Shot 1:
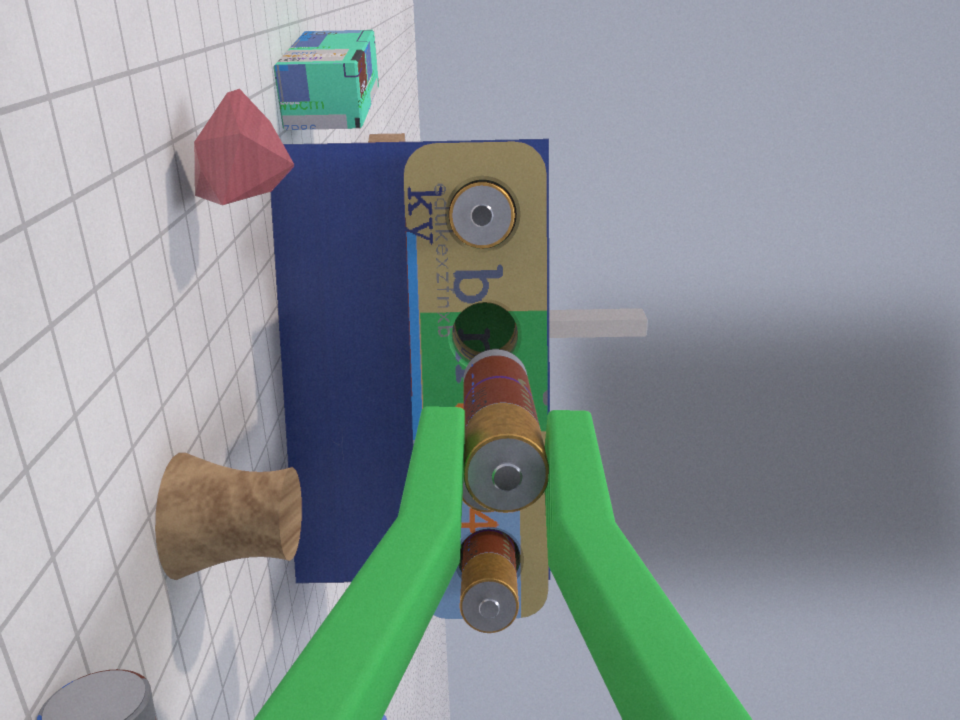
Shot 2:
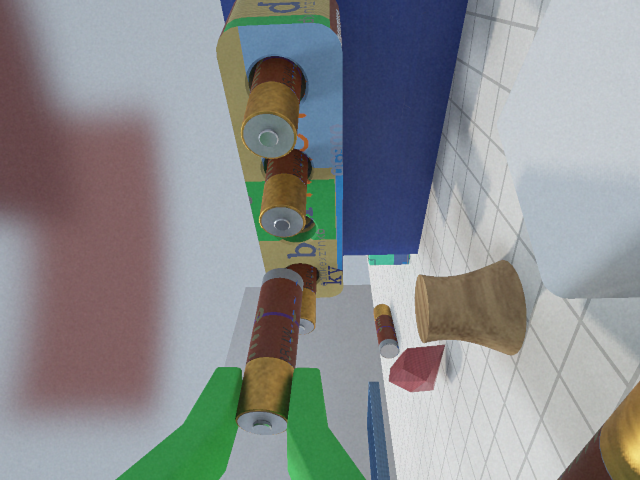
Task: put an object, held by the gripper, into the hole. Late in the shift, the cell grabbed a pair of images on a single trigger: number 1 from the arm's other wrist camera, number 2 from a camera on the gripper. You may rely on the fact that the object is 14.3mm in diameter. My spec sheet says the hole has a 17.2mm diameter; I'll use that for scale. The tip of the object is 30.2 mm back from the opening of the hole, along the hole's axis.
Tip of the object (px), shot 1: [495, 379]
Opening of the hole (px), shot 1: [484, 335]
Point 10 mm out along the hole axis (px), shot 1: [484, 342]
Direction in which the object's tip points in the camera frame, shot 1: [-0.02, -0.29, 0.96]
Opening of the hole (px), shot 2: [295, 229]
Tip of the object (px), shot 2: [283, 281]
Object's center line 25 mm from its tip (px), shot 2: [274, 342]
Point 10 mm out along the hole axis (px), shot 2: [293, 248]
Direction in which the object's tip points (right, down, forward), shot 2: [0.04, -0.66, 0.75]
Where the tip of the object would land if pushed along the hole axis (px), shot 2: [288, 220]
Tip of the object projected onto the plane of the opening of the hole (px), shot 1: [494, 355]
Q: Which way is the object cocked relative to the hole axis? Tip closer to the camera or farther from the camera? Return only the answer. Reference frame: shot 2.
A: Farther
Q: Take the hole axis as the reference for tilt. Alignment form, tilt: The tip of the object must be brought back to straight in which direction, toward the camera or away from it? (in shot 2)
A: The tip must be brought back 6° toward the camera.
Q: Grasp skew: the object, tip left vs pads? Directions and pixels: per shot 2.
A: No
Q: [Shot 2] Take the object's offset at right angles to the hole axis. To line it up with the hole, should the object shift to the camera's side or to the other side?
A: the other side
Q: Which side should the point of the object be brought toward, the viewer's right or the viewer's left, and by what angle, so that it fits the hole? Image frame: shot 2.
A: The viewer's left, 2°
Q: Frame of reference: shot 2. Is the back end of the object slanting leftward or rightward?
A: It slants leftward.
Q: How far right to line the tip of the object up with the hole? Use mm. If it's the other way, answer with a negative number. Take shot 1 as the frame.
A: -2.4
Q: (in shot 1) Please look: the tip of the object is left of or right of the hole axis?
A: Right
